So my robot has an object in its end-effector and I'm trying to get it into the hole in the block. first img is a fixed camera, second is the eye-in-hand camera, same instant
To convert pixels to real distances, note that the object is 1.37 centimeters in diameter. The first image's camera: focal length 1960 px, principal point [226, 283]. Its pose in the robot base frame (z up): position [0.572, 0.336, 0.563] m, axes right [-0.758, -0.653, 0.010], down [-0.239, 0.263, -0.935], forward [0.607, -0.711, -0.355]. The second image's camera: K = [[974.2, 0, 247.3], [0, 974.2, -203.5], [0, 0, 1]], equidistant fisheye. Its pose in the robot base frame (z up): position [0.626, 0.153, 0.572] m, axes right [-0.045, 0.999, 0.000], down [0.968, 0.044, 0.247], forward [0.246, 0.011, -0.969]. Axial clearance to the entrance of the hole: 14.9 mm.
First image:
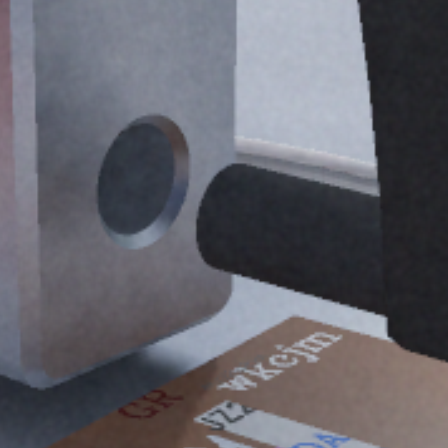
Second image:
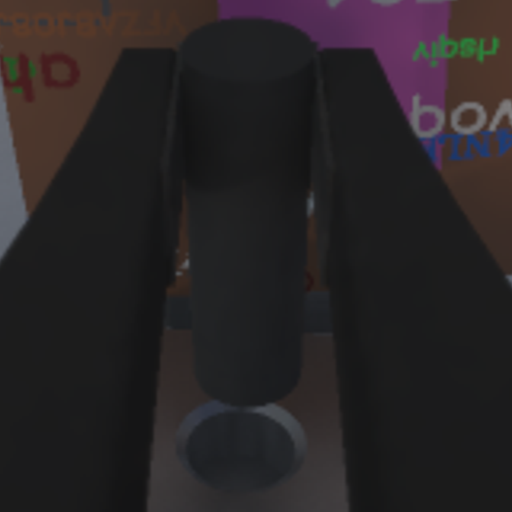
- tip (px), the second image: [247, 368]
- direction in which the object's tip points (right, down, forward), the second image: [0.00, 0.97, 0.25]
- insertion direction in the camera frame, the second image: [-0.05, 0.97, 0.25]
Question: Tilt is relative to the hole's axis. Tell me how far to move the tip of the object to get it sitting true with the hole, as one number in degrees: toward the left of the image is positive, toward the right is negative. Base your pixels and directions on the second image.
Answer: 3°
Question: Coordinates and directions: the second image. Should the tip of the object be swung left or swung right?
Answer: It should be swung left.
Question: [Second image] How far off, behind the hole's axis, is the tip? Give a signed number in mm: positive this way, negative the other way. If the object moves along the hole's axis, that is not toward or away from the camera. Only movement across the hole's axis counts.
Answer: 1.3
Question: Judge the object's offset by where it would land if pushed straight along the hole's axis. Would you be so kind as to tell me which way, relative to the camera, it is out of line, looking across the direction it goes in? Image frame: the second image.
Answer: Away from the camera
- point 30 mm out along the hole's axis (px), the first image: [326, 233]
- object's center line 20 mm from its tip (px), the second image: [247, 257]
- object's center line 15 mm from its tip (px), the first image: [327, 241]
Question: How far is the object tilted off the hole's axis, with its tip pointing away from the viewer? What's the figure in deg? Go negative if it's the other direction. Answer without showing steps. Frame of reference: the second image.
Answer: 0
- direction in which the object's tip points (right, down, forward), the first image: [-0.79, -0.23, 0.58]
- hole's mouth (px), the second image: [241, 443]
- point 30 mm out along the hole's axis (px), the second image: [251, 294]
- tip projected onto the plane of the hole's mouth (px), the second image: [242, 436]
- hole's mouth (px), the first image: [144, 182]
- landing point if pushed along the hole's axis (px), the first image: [143, 191]
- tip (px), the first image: [230, 216]
